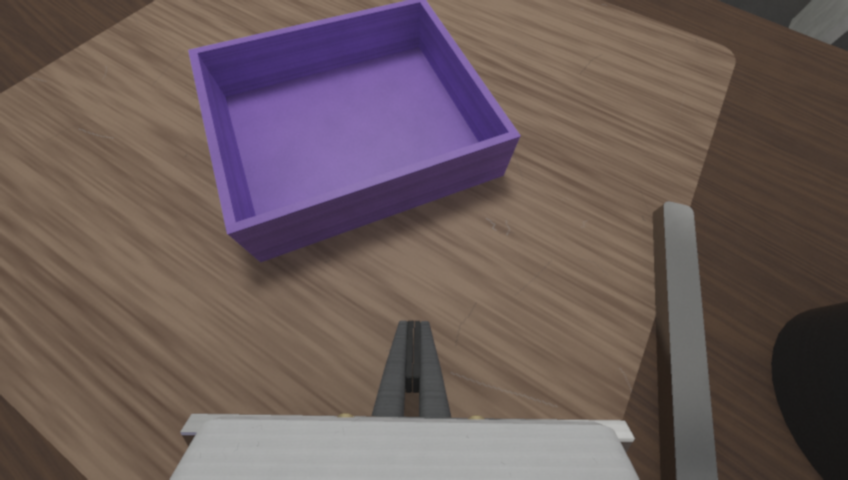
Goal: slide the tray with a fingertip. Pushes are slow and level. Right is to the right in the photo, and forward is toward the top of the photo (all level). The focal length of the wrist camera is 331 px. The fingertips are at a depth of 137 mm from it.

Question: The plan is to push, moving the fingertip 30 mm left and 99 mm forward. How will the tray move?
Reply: It slides along with almost no turn.
